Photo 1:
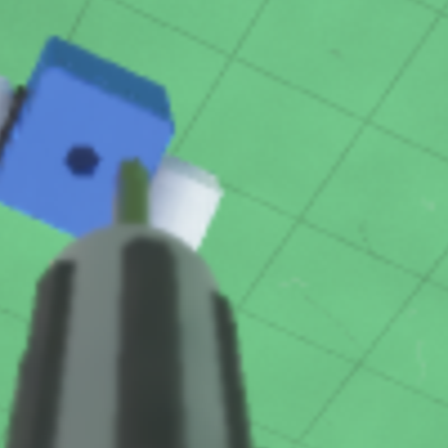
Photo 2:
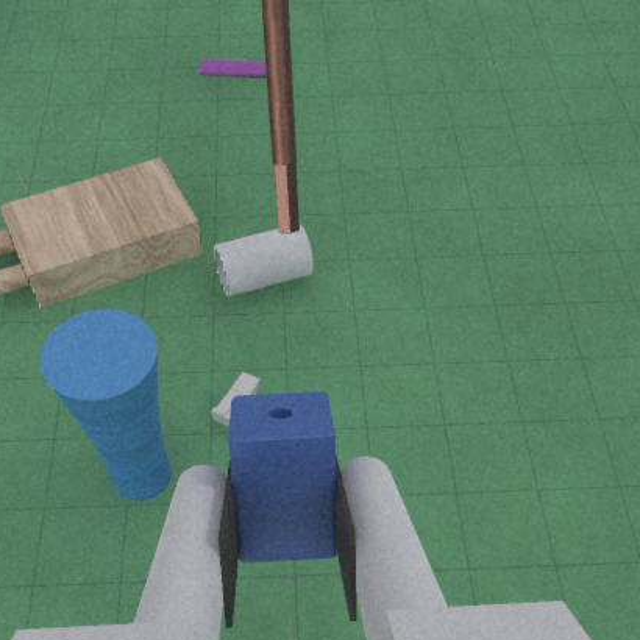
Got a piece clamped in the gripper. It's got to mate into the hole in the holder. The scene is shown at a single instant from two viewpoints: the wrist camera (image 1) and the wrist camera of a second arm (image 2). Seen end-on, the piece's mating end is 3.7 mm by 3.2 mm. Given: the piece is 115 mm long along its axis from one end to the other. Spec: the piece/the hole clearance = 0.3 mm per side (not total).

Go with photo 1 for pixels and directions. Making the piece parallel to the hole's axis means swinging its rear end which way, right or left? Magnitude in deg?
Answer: right, 1.7°
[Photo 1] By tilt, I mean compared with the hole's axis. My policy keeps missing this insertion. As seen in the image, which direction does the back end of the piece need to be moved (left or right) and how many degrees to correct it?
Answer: Right, 1.7 degrees
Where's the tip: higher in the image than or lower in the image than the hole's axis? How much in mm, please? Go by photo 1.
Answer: higher, 5 mm
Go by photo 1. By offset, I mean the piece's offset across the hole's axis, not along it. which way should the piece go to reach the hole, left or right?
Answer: left
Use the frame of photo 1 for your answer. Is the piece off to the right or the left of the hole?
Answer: It's off to the right.
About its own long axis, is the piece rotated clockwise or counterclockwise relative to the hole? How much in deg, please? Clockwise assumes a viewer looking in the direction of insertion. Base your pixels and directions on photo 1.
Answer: Hard to tell from this view: somewhere between 7.0° clockwise and 22.0° counterclockwise. A closer look or another angle would help.
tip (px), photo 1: (131, 173)
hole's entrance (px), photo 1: (82, 161)
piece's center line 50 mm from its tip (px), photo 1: (128, 305)
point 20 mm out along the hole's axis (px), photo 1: (83, 198)
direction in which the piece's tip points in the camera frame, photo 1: [0.01, -0.36, 0.93]
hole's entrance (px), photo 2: (280, 413)
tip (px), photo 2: (288, 231)
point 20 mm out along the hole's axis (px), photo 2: (274, 296)
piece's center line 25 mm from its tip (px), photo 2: (277, 48)
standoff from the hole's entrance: 28 mm
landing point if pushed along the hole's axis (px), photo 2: (295, 397)
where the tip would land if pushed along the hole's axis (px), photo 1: (125, 122)
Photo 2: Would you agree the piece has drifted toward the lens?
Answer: No
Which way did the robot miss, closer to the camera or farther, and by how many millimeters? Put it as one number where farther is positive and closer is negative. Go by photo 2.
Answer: +6 mm
